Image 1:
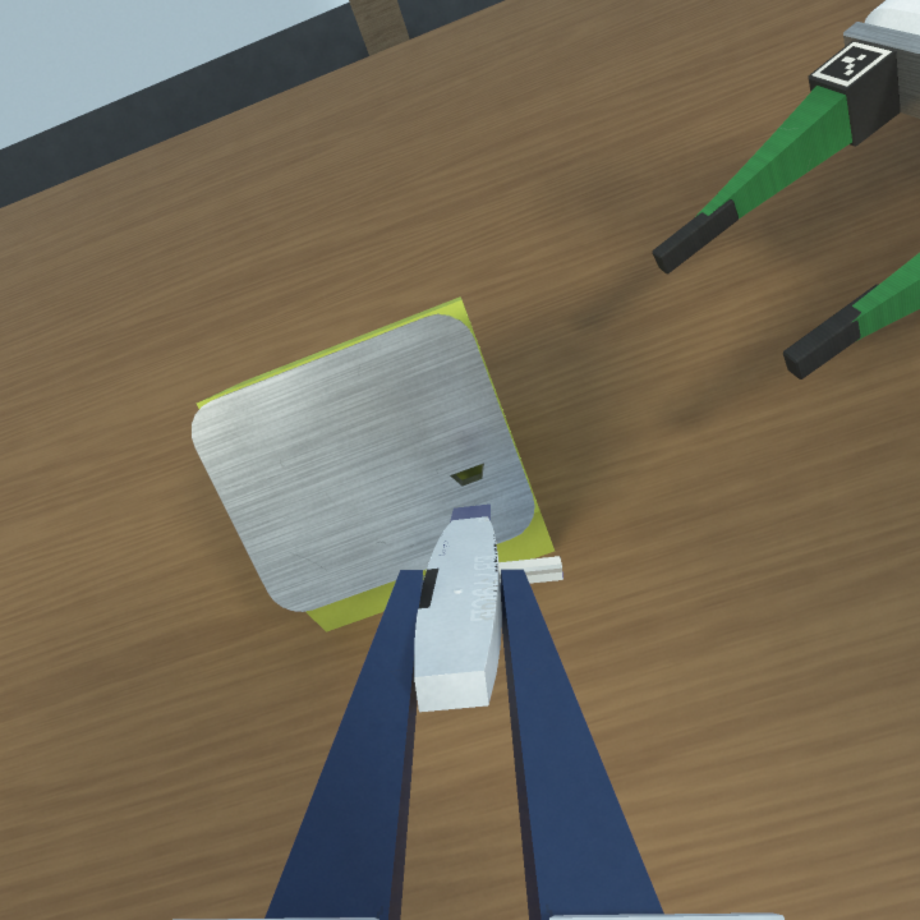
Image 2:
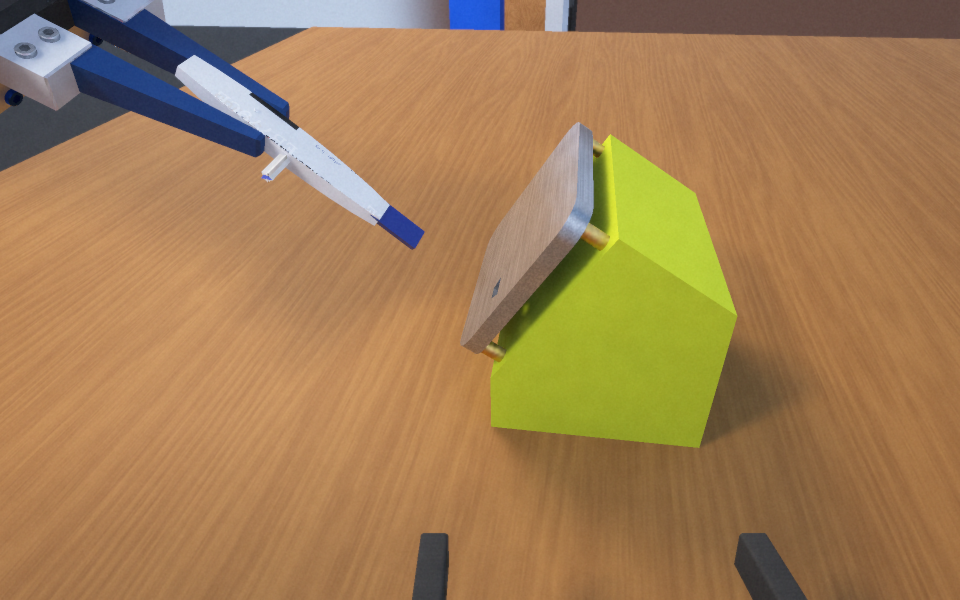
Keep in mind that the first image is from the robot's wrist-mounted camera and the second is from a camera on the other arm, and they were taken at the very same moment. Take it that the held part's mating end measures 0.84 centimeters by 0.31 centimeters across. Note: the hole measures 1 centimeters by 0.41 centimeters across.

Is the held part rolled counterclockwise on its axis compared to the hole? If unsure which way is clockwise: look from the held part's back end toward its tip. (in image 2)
no

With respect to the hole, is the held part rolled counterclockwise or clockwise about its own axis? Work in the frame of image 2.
clockwise

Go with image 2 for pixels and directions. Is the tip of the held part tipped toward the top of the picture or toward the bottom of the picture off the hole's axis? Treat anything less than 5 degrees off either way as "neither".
down

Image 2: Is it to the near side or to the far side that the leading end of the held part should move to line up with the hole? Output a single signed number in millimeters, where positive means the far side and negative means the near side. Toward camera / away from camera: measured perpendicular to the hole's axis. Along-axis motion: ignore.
0.2

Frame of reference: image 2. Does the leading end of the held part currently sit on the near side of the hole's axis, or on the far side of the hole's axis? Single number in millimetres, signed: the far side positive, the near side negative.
-0.2

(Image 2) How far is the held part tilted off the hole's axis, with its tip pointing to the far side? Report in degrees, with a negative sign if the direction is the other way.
4

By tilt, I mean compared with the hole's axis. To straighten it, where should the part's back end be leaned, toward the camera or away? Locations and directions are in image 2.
It should be leaned away from the camera.
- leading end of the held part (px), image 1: (472, 512)
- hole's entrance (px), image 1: (469, 476)
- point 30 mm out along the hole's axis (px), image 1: (472, 514)
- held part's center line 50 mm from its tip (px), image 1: (463, 588)
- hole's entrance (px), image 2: (495, 289)
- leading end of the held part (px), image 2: (417, 242)
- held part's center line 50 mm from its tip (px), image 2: (281, 138)
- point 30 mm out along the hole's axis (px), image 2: (415, 241)
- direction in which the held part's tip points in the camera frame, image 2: [0.77, 0.59, 0.26]
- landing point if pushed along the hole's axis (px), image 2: (496, 289)
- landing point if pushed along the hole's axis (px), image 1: (470, 475)

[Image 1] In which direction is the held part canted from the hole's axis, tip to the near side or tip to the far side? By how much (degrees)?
far side, 7 degrees

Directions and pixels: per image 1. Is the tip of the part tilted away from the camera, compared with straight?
Yes
